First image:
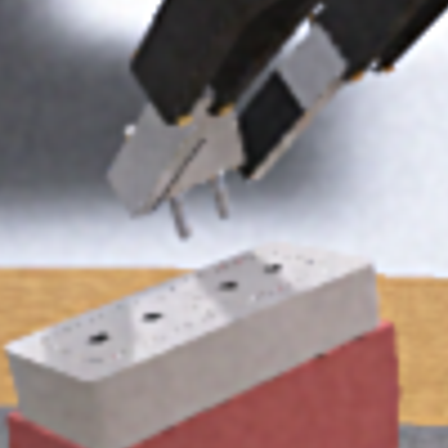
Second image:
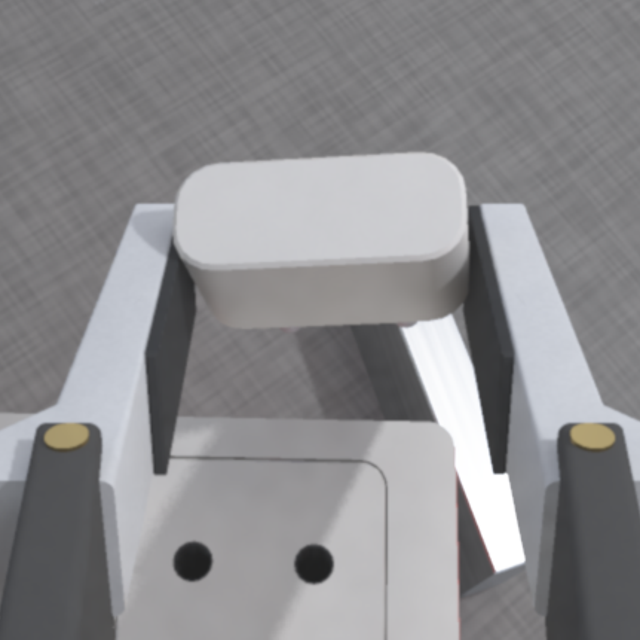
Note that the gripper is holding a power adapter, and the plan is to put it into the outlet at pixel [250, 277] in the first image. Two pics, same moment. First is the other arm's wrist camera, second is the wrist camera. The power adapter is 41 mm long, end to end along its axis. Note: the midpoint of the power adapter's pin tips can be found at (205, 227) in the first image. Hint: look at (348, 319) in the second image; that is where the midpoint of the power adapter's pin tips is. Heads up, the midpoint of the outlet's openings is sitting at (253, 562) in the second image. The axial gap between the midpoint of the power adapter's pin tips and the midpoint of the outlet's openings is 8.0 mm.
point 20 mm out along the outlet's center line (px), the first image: (242, 215)
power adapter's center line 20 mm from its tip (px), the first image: (192, 172)
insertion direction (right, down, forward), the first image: [0.11, 0.88, 0.46]
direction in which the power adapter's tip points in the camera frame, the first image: [0.18, 0.83, 0.53]
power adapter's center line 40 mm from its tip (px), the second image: (318, 213)
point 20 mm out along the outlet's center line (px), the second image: (246, 535)
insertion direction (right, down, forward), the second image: [0.00, 0.42, 0.91]
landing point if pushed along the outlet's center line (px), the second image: (347, 336)
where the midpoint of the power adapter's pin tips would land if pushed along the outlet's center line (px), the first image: (209, 249)
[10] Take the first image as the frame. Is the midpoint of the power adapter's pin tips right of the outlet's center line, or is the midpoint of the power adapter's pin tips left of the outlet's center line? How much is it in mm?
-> left, 12 mm
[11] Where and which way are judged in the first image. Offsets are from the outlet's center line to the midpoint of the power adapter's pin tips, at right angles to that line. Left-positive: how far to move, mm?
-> -12 mm
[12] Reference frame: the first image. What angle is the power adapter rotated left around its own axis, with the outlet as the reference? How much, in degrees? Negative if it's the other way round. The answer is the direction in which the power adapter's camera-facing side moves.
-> -1
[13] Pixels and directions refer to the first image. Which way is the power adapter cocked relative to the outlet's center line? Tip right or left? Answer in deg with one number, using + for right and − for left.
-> +5
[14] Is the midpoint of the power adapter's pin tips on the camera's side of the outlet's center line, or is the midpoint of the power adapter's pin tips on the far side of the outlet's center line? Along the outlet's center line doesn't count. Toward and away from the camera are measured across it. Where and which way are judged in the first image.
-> far side
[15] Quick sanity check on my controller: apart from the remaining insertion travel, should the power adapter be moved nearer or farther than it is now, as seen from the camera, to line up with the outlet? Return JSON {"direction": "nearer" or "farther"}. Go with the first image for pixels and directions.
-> {"direction": "nearer"}
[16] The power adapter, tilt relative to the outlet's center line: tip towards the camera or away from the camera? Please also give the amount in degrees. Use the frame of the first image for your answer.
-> away, 4°
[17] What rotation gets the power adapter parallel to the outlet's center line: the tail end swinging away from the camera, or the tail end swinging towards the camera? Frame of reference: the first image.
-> away
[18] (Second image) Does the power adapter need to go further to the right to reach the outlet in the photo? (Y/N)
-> N
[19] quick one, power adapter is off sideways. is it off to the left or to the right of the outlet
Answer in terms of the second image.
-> to the right
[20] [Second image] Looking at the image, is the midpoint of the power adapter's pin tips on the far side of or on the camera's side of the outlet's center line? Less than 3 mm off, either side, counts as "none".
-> far side
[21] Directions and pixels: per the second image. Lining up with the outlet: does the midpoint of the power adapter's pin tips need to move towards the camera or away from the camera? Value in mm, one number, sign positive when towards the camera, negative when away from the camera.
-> +36
